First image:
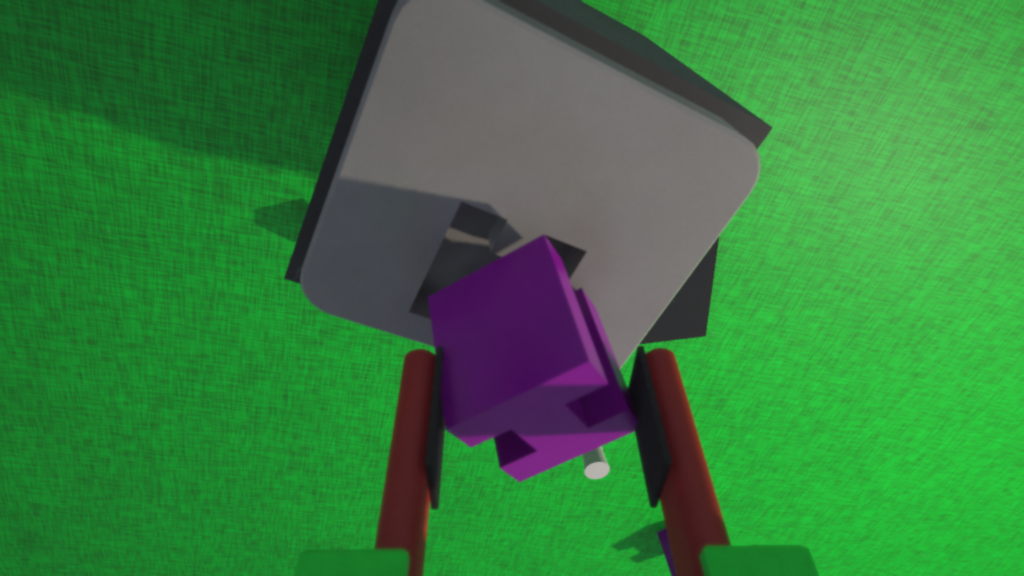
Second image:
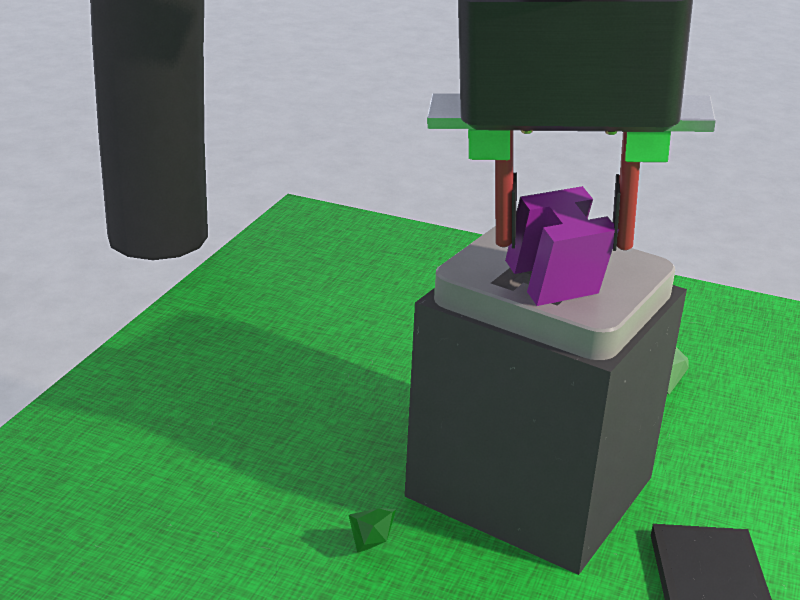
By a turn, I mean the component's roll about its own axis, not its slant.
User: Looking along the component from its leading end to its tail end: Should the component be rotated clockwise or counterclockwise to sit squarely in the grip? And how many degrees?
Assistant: 29° counterclockwise
